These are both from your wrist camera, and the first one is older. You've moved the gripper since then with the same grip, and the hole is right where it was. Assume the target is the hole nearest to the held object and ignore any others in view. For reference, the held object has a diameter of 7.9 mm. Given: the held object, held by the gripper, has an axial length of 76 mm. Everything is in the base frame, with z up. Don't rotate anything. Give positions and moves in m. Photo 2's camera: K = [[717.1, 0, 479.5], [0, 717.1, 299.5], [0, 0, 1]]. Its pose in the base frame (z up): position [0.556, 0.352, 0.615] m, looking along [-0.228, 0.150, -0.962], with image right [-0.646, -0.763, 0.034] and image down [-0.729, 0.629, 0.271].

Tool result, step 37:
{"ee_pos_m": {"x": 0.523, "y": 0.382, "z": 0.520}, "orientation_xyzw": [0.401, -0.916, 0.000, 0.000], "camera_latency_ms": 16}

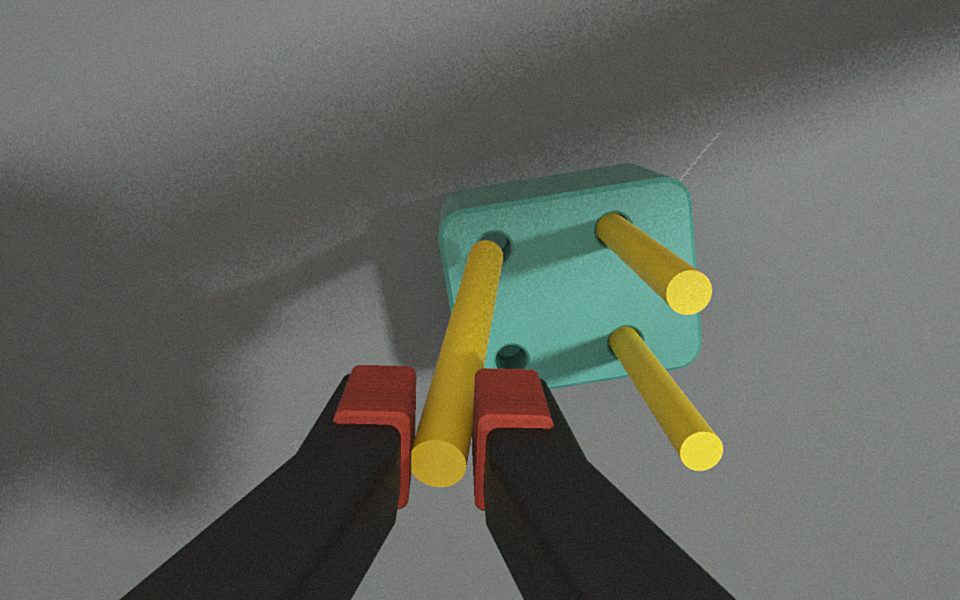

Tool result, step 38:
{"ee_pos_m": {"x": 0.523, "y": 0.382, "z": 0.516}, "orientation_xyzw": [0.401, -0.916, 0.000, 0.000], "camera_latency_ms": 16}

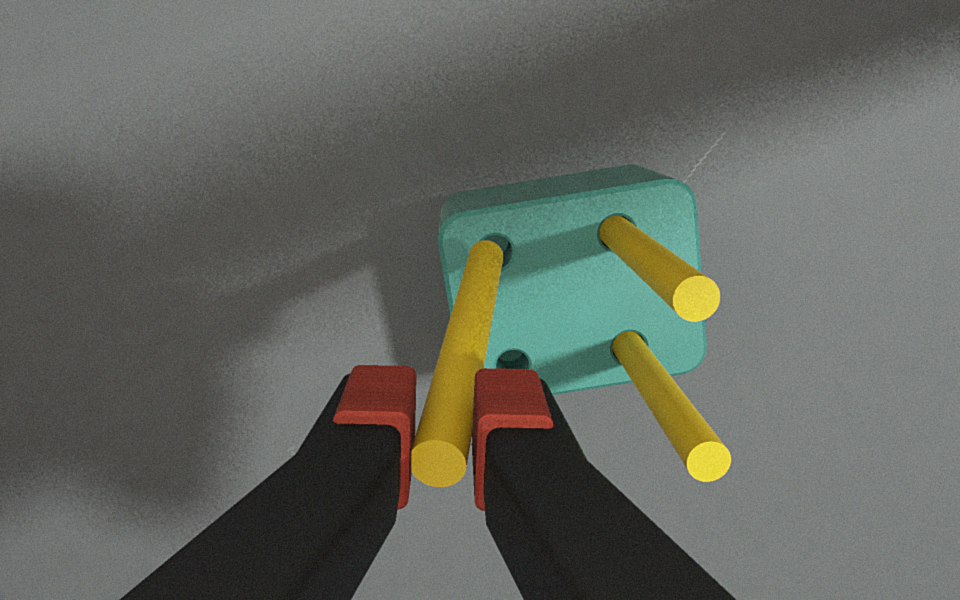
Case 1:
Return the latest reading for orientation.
[0.401, -0.916, 0.000, 0.000]
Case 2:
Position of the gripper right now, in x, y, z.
{"x": 0.523, "y": 0.382, "z": 0.516}
